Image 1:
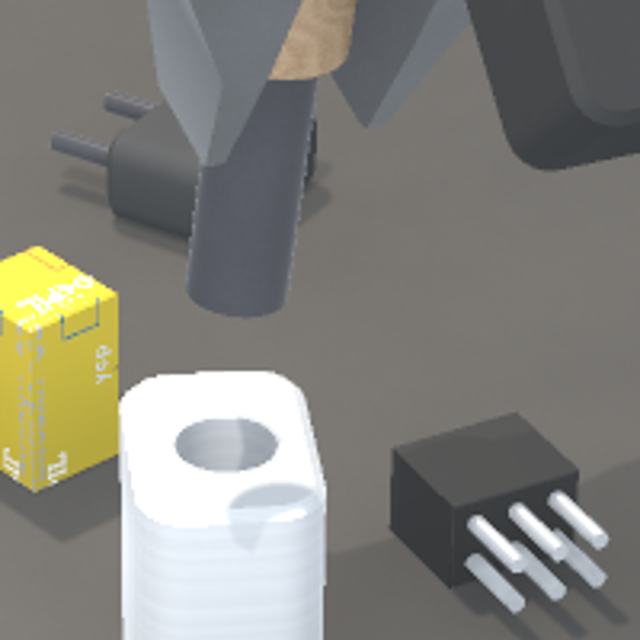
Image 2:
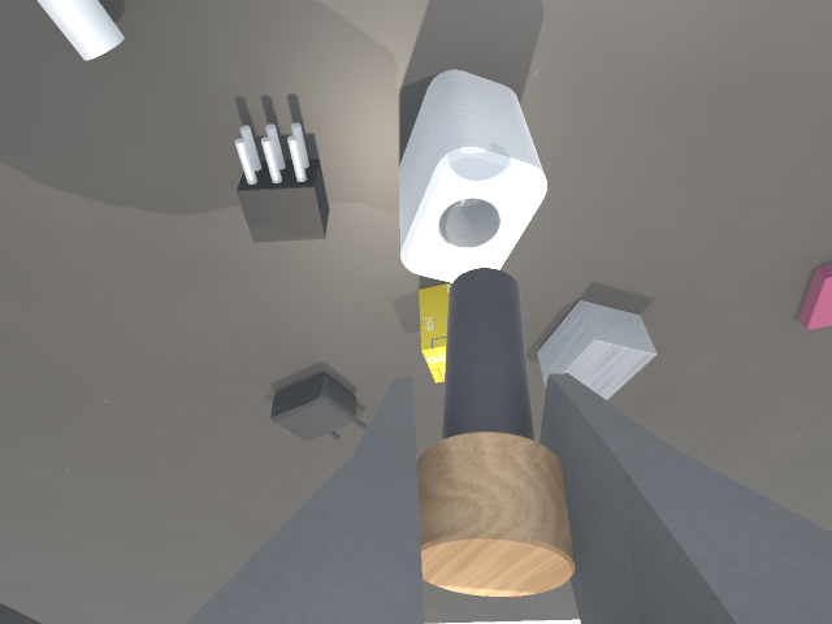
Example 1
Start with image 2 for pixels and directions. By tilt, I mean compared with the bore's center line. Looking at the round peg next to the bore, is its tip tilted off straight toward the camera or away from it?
Its tip is tilted off away from the camera.

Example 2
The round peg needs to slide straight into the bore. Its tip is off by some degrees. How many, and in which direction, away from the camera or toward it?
3 degrees, away from the camera.

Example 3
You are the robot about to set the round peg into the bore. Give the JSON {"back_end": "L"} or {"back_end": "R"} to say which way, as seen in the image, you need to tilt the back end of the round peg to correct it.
{"back_end": "R"}

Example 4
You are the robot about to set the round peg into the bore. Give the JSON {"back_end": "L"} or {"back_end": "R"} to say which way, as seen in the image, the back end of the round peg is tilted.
{"back_end": "L"}

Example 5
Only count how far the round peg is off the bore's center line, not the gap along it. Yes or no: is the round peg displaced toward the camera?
Yes

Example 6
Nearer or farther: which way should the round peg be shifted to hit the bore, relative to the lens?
Farther

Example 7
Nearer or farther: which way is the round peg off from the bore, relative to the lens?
Nearer

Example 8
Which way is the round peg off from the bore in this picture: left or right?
right
